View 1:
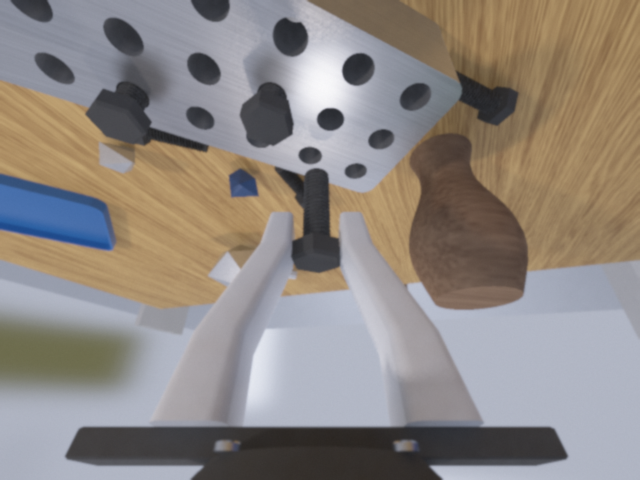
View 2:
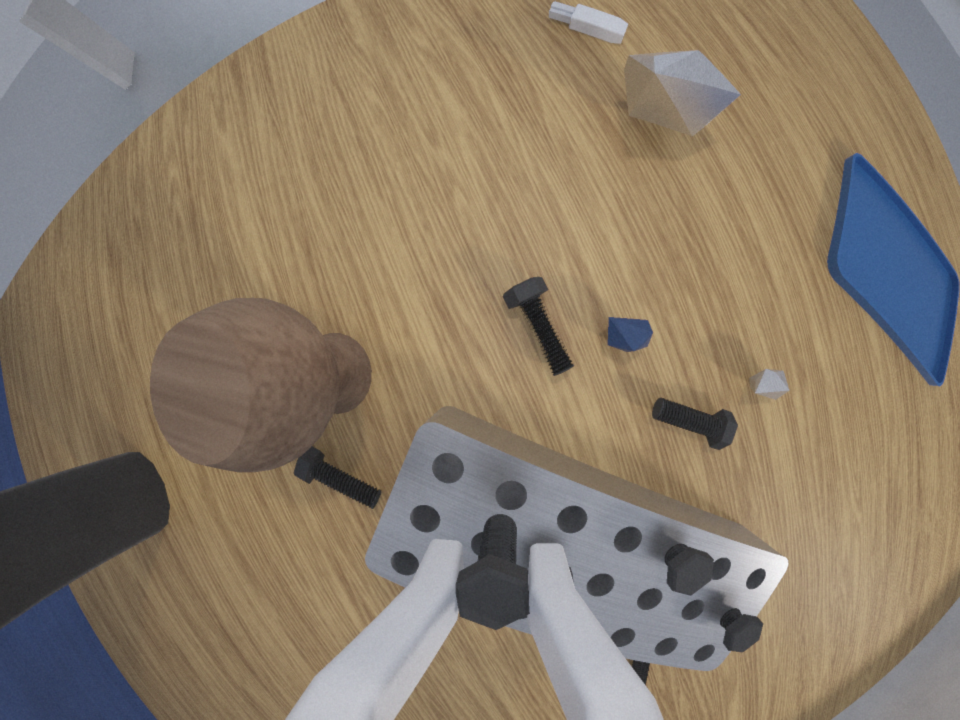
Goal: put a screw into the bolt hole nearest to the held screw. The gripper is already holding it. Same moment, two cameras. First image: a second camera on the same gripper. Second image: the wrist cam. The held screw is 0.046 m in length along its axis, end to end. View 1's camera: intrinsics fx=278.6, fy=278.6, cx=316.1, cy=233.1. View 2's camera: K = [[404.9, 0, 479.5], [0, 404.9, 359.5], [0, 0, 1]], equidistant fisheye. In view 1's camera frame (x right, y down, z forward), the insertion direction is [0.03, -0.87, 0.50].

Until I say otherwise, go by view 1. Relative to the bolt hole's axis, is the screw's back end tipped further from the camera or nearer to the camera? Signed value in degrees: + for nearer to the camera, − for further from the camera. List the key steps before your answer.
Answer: Leading end at (316, 176)
30 mm back along its center line: (316, 229)
If it were straight, that would be at (314, 229)
The difference has a component of 0.9 px nearer to the camera
At about 1.21 px/mm, that's 0.9 / 1.21 = 0.7 mm
Its back end leans asin(0.7 / 30) = 1° that way, so its leading end points further from the camera
Answer: +1
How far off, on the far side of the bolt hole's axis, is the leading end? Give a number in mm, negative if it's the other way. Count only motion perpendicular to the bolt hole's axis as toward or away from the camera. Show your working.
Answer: View 1: leading end at (316, 176), bolt hole at (310, 155)
View 2: leading end at (500, 527), bolt hole at (511, 495)
Let g be the gap along the axis, d the offset away from view 1's camera, and s the offset to the right in view 1
s ≈ 3.8 mm
In view 1 it looks 9.1 mm out along the axis: 0.7 g + 0.71 d - 0.01 s = 9.1
In view 2 it looks 11.6 mm out along the axis: 0.35 g - 0.93 d - 0.11 s = 11.6
Solving: g = 18.9 mm, d = -5.8 mm
Answer: -5.8
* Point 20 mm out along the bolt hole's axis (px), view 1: (308, 185)
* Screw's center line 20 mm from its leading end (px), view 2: (497, 554)
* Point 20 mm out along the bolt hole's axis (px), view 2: (512, 514)
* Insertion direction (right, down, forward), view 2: [0.06, -0.02, 1.00]
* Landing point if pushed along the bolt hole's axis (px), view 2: (500, 508)
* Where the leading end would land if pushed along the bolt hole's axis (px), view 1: (317, 147)
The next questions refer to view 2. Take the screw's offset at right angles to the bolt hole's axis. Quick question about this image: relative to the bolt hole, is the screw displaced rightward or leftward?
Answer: It's displaced leftward.
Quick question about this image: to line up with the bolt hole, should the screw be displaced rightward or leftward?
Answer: It should be displaced rightward.
